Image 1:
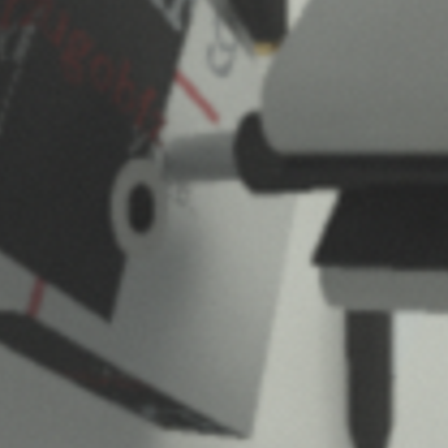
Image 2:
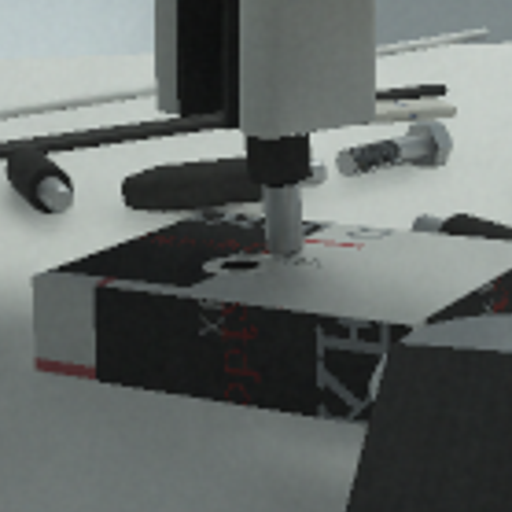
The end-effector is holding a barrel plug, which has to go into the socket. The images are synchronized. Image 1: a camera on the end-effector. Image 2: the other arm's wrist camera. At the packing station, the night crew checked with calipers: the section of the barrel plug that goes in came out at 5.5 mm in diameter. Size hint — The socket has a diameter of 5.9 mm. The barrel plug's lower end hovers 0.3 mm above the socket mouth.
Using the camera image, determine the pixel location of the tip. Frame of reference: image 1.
(173,161)

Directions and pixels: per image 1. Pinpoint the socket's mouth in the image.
(141,208)

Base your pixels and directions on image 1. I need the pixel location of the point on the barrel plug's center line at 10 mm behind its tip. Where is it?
(248,154)

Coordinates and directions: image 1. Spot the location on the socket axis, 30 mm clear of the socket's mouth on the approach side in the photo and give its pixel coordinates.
(403,208)

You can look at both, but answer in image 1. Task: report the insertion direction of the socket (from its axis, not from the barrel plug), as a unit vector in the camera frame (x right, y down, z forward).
[-0.94, 0.03, 0.35]

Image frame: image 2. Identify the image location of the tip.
(286,254)

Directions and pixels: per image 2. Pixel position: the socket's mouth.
(240,265)

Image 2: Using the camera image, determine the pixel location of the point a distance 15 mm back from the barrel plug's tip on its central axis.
(278,151)

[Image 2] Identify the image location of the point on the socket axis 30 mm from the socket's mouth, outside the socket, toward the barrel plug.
(233,56)

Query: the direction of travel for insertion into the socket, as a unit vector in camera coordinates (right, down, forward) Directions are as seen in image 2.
[0.03, 1.00, 0.06]

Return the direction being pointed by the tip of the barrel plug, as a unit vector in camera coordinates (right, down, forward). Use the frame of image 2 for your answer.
[0.08, 1.00, 0.01]

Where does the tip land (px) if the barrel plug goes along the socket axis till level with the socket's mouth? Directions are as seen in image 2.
(286,256)

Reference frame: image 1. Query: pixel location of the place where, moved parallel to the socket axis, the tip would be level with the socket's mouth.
(170,161)

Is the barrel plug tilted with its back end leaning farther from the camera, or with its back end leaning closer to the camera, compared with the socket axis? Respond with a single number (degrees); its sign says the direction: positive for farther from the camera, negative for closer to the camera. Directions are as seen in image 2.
3.3

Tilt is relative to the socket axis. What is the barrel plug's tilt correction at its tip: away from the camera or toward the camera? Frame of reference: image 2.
The tip needs 3.3° away from the camera.

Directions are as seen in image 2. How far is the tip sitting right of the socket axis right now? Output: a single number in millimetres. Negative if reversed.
6.6

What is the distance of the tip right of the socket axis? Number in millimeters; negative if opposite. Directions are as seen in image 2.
6.6

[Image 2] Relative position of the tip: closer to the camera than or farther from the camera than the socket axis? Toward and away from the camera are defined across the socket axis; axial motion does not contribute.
farther

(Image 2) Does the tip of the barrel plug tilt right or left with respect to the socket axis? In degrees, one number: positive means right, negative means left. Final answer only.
2.6

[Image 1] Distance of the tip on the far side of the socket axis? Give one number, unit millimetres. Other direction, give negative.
6.3

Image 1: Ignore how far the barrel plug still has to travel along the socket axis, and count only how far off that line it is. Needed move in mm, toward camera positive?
6.3 mm

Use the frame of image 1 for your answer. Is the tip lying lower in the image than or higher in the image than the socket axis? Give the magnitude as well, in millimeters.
higher, 5.2 mm

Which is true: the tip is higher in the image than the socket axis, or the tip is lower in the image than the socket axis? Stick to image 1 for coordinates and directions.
higher
